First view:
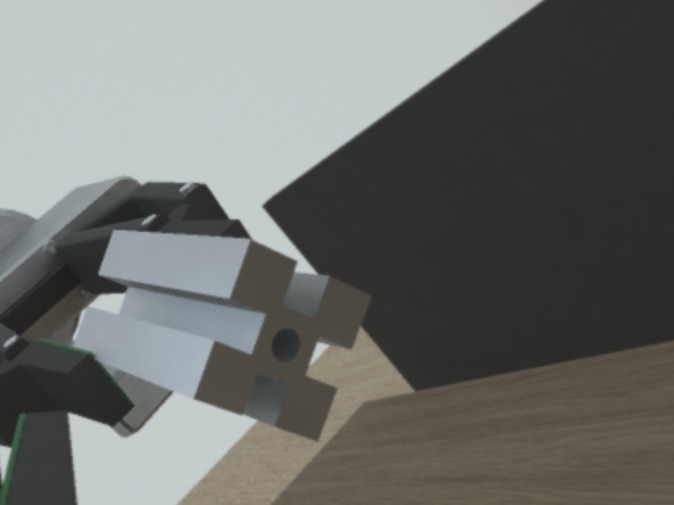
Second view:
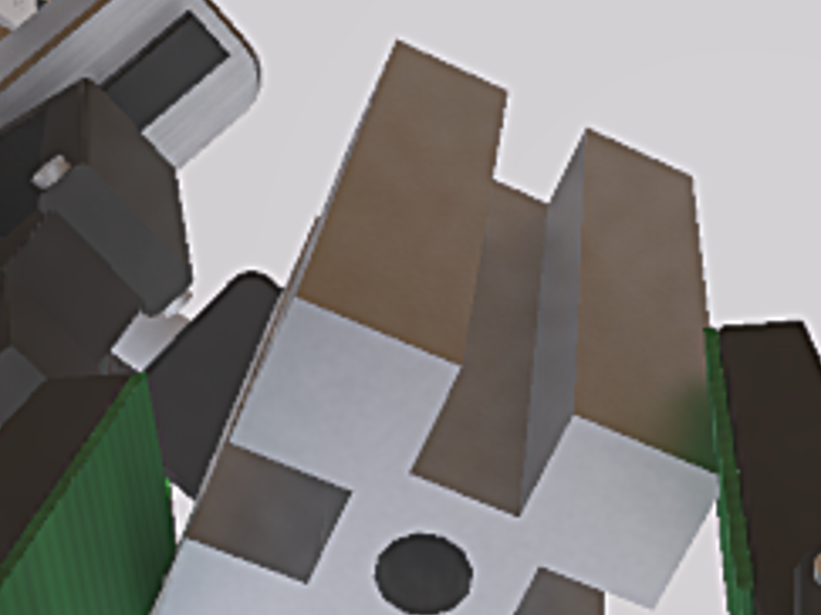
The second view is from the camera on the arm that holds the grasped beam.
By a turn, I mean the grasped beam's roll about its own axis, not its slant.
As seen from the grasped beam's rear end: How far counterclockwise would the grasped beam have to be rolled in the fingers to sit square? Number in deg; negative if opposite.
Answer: +30
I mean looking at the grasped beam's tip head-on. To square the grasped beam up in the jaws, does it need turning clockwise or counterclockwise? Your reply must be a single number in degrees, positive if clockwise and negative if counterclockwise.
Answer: +30
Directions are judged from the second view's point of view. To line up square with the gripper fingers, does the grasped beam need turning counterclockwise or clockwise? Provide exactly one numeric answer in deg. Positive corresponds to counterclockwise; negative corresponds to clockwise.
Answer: +30
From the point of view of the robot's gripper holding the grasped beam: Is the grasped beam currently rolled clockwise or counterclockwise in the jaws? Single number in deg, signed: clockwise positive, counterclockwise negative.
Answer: +30
